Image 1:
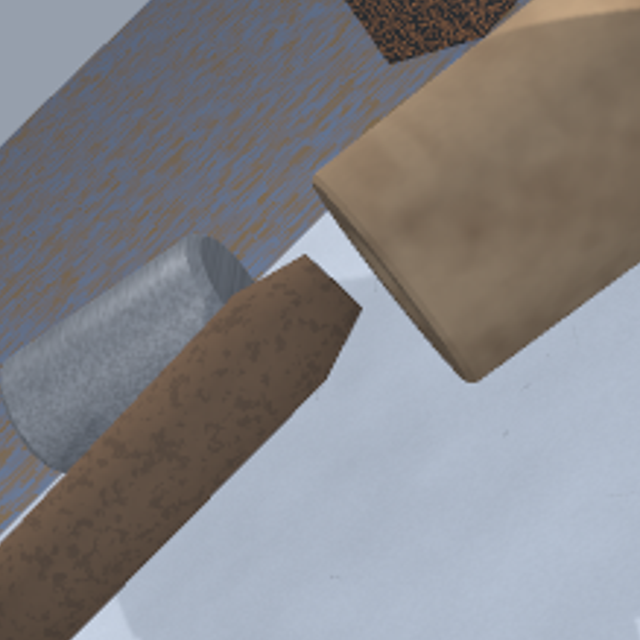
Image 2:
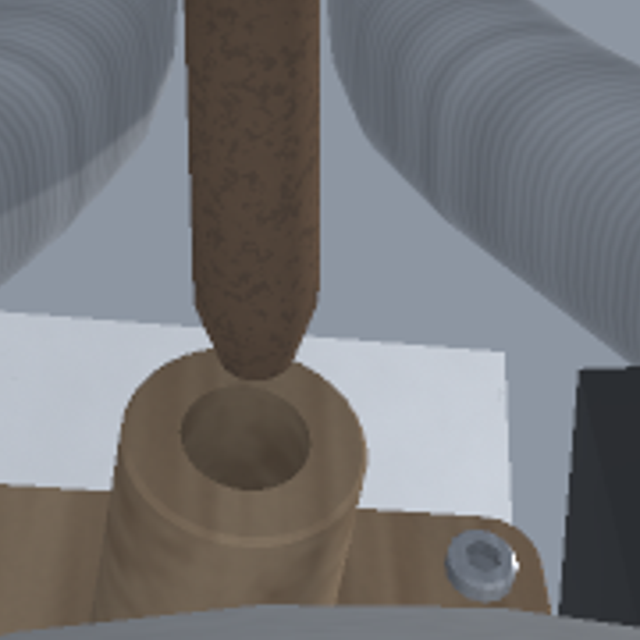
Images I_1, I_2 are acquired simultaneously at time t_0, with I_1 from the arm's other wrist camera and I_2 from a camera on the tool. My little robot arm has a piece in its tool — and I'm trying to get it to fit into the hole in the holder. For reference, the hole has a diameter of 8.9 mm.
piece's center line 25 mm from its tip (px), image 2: (252, 55)
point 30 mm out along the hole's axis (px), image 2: (316, 74)
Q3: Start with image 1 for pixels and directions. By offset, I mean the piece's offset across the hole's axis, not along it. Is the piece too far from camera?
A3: Yes
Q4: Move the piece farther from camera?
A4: No
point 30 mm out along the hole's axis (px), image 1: (30, 558)
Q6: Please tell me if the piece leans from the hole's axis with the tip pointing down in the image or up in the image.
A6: up
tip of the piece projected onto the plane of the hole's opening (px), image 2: (251, 378)
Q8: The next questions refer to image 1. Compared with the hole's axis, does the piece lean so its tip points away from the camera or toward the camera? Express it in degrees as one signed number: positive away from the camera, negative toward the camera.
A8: -3.2
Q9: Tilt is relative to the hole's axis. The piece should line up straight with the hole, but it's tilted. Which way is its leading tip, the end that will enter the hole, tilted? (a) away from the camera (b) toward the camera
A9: b
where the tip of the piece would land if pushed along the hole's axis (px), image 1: (364, 257)
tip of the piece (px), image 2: (257, 351)
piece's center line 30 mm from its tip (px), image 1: (42, 584)
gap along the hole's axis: 2.6 mm
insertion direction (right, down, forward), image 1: [0.77, -0.60, -0.21]
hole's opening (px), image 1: (389, 282)
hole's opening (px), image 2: (245, 436)
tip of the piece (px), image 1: (334, 281)
